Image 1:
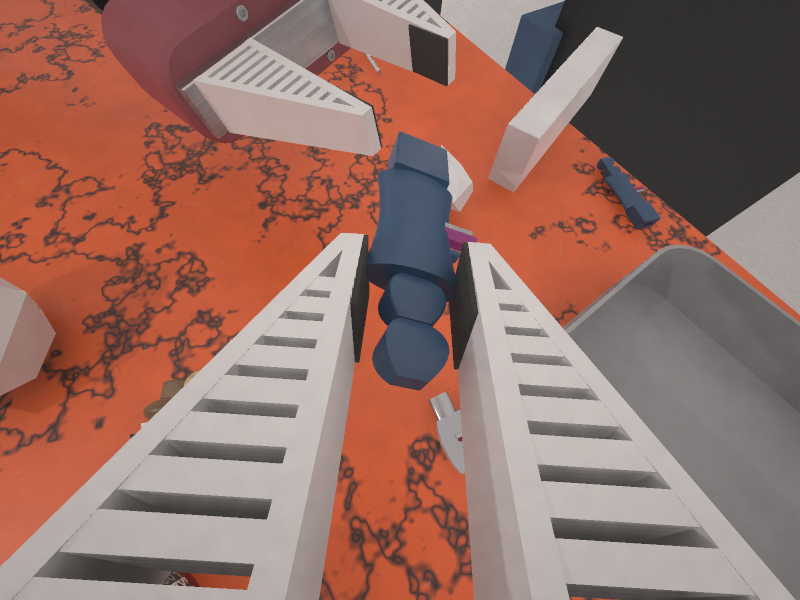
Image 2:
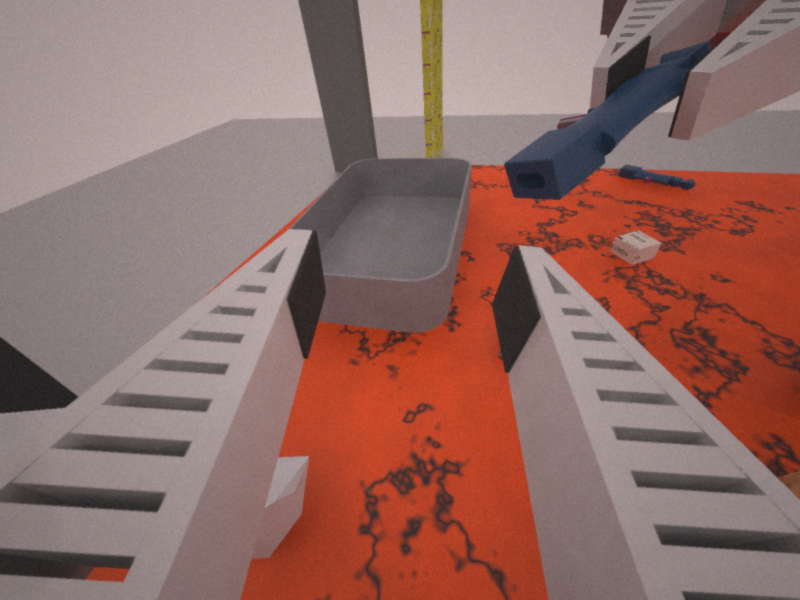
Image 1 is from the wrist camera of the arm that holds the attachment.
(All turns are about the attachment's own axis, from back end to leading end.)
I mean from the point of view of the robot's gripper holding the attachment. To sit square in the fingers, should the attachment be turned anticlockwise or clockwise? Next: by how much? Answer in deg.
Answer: 17.4° anticlockwise
